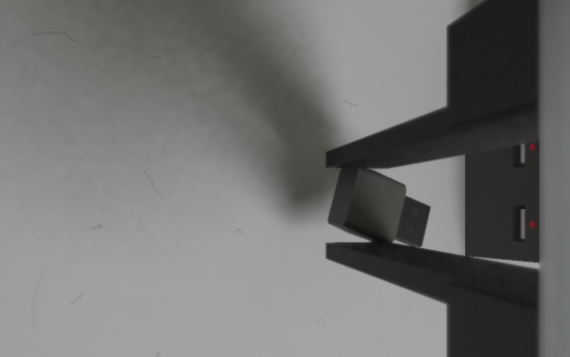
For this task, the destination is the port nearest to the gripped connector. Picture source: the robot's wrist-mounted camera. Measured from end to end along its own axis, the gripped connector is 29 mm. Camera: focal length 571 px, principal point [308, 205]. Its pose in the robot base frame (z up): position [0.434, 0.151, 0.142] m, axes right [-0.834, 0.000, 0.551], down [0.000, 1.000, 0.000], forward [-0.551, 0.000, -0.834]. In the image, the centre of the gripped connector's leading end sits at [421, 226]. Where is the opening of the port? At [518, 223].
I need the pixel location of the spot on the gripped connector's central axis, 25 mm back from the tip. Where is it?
[355, 199]

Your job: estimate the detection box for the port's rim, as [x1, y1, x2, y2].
[512, 205, 525, 243]

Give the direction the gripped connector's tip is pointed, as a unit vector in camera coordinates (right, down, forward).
[0.80, 0.30, 0.53]

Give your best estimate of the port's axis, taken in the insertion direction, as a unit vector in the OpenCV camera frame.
[0.83, 0.00, 0.55]

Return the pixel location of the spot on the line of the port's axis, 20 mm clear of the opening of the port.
[478, 225]

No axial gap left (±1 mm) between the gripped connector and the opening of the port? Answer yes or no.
no

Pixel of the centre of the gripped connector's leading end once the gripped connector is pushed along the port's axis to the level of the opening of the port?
[518, 223]

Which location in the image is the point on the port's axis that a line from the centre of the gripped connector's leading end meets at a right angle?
[421, 226]

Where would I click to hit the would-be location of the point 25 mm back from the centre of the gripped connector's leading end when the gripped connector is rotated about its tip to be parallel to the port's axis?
[352, 228]

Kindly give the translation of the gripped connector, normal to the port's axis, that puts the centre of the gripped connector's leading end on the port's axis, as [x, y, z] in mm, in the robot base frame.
[0.0, 0.0, 0.1]

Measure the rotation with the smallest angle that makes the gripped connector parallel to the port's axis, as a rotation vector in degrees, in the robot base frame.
[0, 0, 18]

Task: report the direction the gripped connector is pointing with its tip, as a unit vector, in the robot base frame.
[-0.95, 0.30, 0.00]

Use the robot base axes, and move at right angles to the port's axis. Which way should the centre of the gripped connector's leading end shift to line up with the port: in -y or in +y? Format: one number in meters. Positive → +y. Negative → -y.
0.0000

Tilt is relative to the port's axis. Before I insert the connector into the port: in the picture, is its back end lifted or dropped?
Lifted

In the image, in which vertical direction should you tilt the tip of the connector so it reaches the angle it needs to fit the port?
Up

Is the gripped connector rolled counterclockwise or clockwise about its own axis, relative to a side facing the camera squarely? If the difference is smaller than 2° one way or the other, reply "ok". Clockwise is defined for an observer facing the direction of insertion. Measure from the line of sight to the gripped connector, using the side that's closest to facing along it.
counterclockwise

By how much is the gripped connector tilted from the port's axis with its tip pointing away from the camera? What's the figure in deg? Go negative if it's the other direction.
1.0

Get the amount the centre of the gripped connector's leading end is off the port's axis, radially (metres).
0.0001 m
